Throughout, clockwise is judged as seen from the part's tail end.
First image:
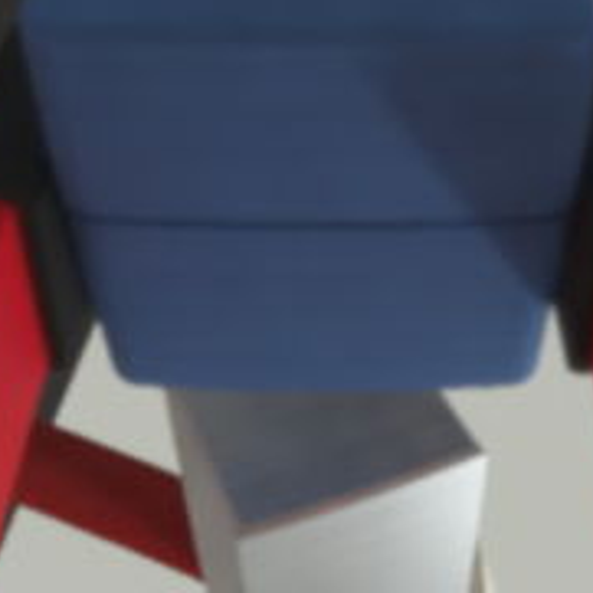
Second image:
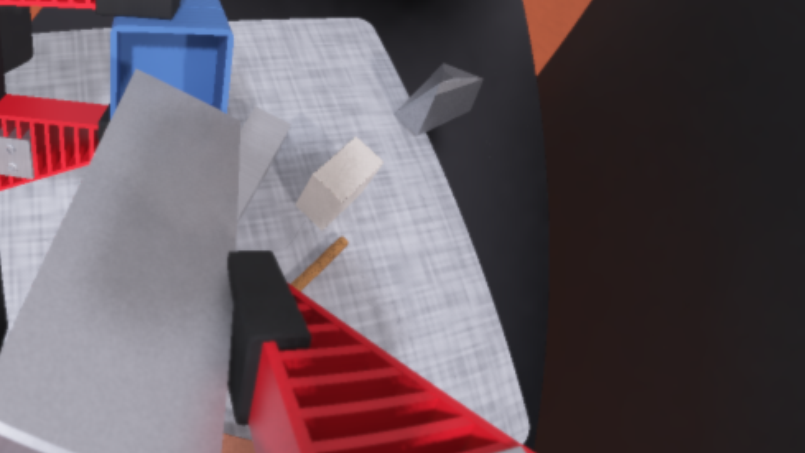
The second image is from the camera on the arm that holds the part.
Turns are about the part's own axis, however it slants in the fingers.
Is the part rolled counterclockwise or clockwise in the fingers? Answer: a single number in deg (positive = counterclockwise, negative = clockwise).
-23.2
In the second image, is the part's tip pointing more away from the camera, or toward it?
away
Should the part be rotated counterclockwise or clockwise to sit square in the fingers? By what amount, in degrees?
counterclockwise, 23.2 degrees
